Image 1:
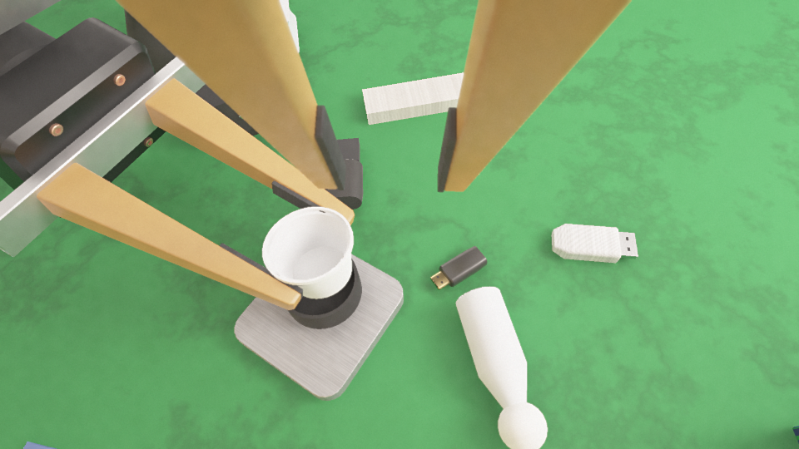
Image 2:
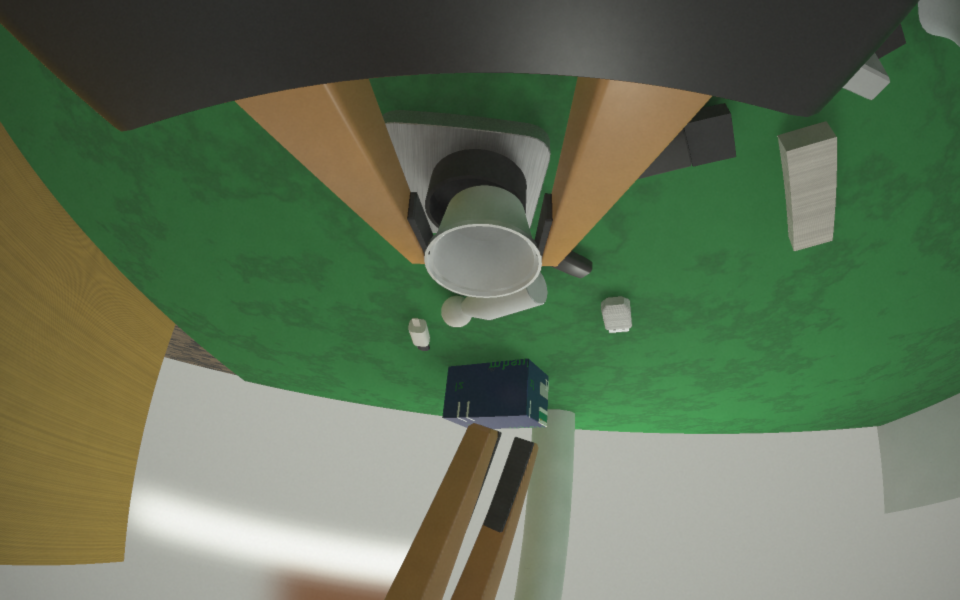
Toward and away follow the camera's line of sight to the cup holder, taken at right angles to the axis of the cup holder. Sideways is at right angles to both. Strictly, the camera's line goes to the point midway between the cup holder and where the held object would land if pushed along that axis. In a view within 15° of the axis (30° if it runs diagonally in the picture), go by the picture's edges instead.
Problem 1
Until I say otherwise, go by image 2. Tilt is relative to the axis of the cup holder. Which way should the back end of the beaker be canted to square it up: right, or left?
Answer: It should be canted left.

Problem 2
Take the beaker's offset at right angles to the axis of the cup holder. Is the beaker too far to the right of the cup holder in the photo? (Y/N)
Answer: Y

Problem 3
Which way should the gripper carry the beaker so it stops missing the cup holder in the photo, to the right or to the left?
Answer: It should carry it to the left.

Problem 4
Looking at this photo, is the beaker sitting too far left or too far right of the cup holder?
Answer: It's sitting too far right.

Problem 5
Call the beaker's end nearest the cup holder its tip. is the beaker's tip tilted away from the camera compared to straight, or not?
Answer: yes

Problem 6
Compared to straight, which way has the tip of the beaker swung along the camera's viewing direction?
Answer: Away from the camera
